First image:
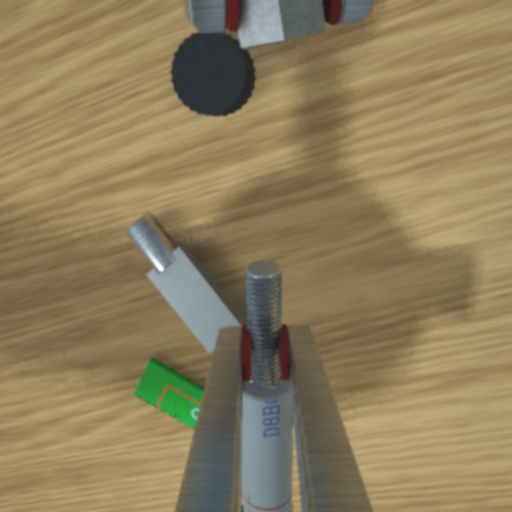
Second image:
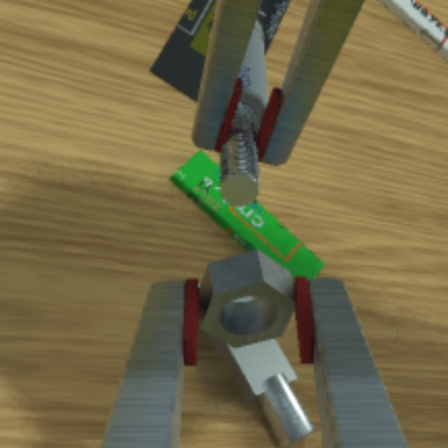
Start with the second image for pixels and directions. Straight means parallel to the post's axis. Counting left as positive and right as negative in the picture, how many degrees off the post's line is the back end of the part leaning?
-6.7°
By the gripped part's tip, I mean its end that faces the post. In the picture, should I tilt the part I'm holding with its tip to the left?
No
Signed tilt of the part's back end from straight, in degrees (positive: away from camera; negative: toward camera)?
+9.4°
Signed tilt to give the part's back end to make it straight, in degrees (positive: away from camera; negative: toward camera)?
-9.4°
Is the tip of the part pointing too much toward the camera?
Yes
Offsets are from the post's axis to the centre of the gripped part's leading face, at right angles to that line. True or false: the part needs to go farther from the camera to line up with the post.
True
